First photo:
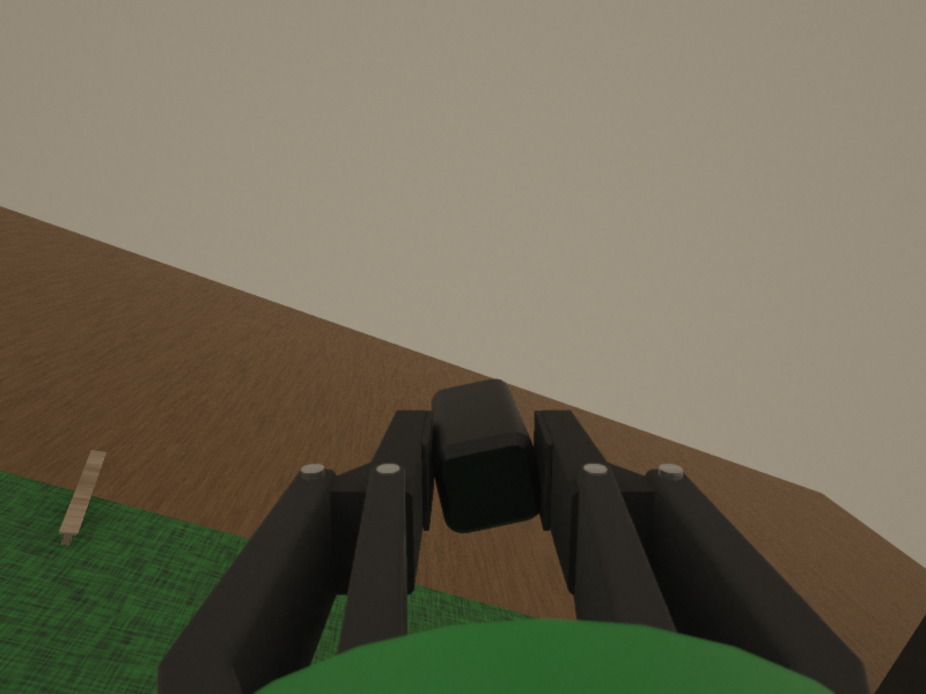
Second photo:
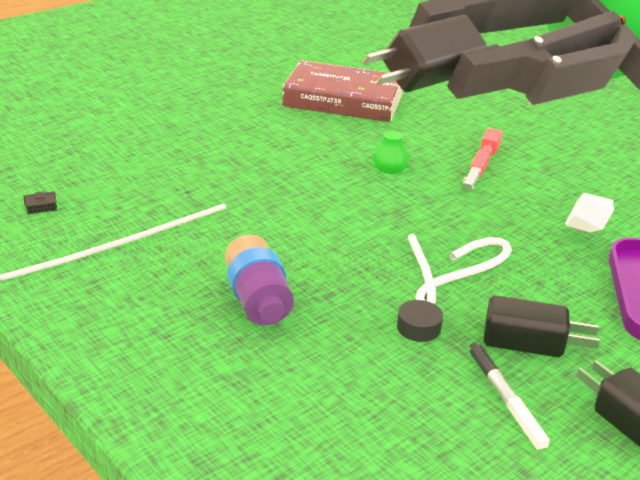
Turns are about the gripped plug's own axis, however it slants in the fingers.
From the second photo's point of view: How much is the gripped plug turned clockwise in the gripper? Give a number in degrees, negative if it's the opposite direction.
11
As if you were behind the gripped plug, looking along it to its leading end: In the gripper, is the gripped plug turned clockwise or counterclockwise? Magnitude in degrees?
Counterclockwise, 11°
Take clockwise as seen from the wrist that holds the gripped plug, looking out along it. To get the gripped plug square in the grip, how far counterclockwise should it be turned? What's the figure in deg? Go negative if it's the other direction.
-11
